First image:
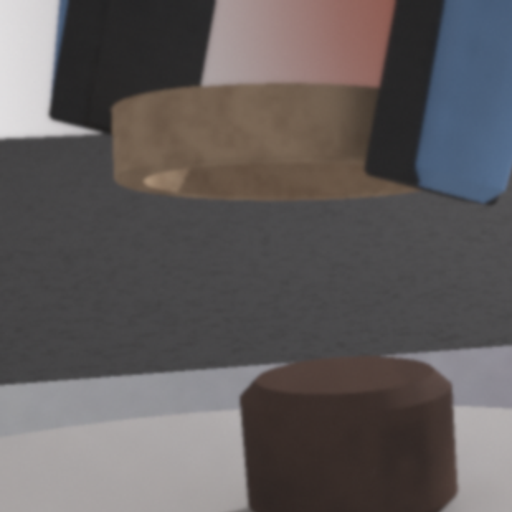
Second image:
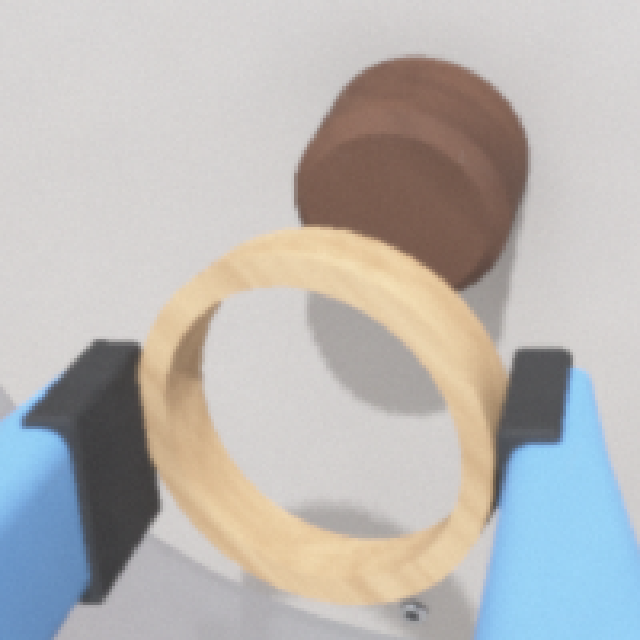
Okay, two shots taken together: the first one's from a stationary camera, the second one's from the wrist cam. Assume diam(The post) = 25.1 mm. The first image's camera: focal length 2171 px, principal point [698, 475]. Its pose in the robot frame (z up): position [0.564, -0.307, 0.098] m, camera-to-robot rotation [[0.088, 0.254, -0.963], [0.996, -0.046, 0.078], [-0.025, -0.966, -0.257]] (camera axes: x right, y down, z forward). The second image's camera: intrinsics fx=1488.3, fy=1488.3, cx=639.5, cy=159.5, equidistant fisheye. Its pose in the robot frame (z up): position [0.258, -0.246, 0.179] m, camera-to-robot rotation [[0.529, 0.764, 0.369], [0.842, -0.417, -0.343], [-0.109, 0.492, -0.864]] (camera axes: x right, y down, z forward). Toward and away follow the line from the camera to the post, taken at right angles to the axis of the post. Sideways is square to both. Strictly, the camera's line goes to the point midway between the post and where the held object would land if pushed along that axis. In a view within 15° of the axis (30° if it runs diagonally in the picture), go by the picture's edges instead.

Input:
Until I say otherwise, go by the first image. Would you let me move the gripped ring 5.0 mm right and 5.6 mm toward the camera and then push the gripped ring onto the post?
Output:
No. That move goes the wrong way. Tilt the gripped ring's rear end 2° left and 14° toward the camera, pivoting on its leading end. Shift the gripped ring 5.0 mm right and 5.6 mm away from the camera. Then slide it straight on.
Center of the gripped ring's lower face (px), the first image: [287, 181]
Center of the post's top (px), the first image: [345, 374]
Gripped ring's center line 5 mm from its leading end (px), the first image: [286, 137]
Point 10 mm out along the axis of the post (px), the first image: [339, 291]
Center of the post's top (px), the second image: [395, 217]
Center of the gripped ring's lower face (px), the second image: [339, 404]
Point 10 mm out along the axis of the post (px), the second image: [372, 267]
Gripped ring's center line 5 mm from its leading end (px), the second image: [319, 425]
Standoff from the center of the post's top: 23.8 mm
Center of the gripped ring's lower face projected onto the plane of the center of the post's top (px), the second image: [396, 273]
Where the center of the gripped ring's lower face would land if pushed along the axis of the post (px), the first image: [302, 386]
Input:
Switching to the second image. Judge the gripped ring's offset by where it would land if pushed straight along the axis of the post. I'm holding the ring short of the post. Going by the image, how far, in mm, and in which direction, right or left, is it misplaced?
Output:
2.7 mm, right
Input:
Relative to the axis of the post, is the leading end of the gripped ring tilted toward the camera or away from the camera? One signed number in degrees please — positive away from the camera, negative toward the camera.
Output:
+8
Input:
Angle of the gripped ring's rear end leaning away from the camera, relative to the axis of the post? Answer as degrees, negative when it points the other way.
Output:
-8
